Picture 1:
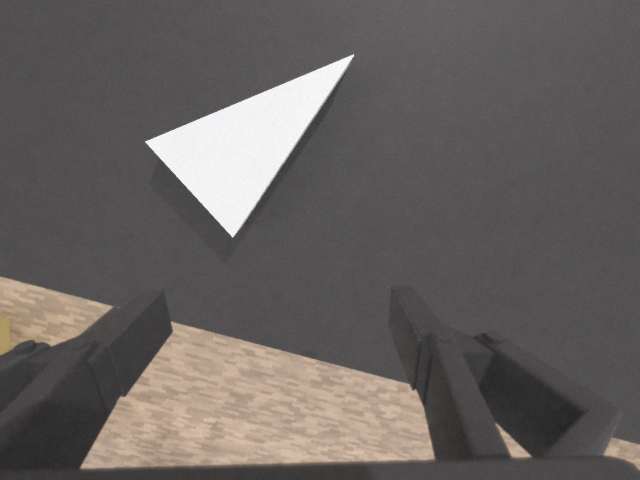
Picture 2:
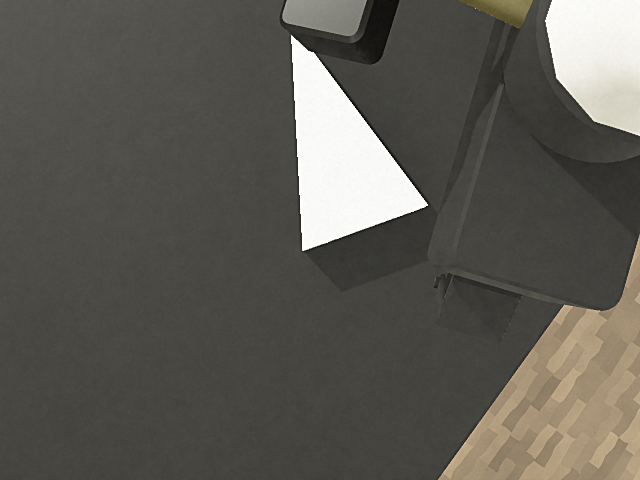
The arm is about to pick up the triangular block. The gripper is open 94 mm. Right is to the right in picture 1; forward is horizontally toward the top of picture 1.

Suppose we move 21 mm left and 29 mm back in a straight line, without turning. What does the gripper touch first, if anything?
Nothing
